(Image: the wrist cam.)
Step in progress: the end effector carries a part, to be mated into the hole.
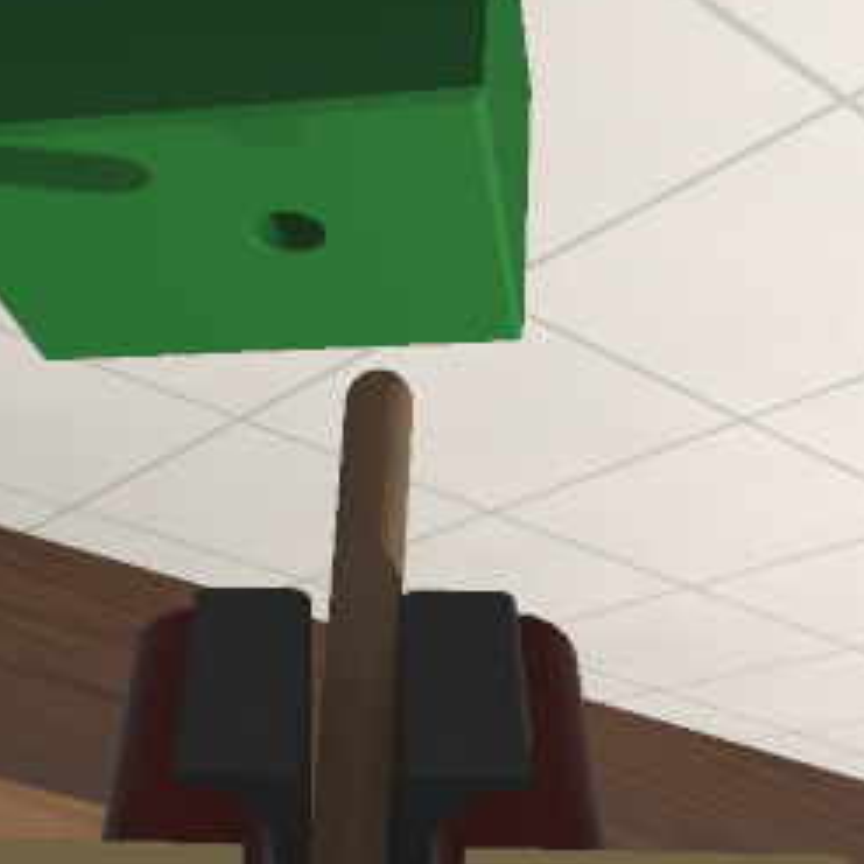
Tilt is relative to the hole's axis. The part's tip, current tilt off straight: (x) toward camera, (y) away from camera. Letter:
y

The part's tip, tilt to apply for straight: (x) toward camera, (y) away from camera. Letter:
x

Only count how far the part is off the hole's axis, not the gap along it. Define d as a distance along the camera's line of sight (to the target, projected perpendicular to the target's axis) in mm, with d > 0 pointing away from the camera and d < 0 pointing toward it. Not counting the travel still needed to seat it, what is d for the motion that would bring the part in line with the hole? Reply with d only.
9

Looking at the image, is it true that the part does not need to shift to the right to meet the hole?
Yes

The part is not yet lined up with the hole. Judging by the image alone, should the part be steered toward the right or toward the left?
Toward the left
